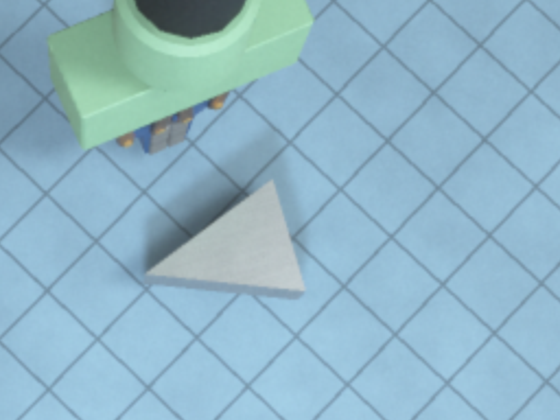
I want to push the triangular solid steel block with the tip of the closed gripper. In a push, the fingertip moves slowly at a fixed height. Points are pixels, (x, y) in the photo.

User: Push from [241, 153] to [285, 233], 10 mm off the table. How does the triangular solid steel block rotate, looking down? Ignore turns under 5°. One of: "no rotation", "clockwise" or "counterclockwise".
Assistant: clockwise
